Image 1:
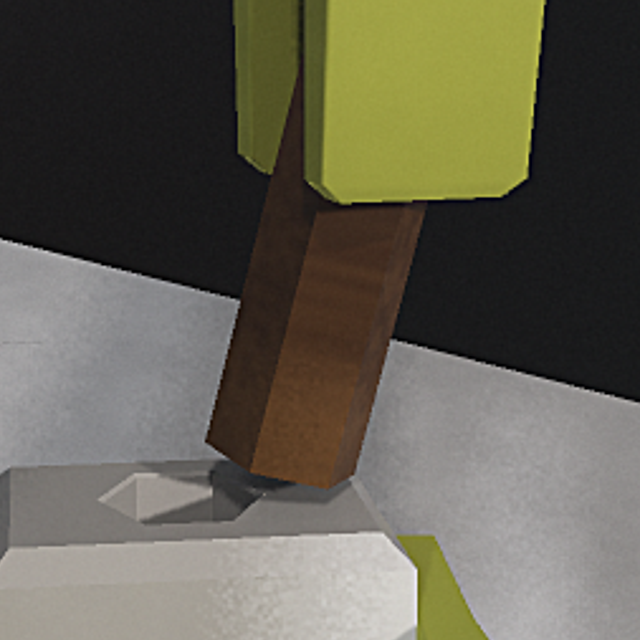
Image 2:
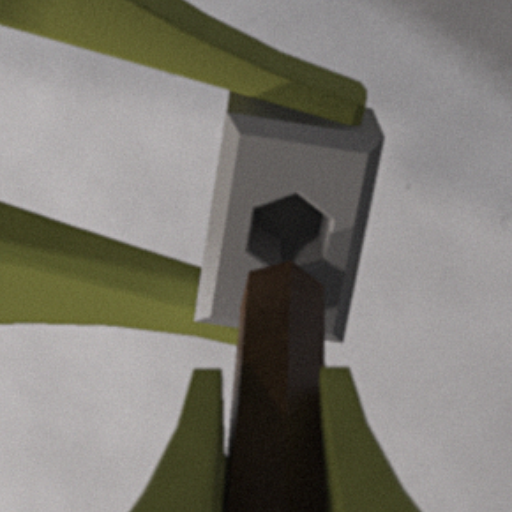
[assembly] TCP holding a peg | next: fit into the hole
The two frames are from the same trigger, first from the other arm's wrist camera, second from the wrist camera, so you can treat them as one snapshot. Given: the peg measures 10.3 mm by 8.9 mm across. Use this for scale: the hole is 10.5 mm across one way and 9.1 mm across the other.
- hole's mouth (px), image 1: [181, 496]
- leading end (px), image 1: [279, 458]
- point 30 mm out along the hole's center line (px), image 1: [177, 41]
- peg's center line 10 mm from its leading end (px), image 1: [317, 315]
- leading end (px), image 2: [282, 295]
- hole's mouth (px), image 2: [289, 235]
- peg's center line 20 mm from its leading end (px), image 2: [277, 415]
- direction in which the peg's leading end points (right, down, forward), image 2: [0.05, -0.51, 0.86]
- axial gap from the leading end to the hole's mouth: 2 mm
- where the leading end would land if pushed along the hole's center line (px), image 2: [281, 287]
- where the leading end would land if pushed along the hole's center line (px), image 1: [279, 491]
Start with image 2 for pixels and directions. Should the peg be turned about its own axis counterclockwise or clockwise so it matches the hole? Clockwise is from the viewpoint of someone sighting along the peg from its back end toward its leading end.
counterclockwise
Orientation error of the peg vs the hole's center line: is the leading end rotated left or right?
right
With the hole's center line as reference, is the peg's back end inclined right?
no
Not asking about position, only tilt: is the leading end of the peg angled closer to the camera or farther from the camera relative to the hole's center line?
closer
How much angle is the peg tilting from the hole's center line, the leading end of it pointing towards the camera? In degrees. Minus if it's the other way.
14
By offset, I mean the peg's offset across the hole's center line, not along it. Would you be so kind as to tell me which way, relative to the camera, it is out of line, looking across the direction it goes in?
Away from the camera
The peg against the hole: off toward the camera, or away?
away
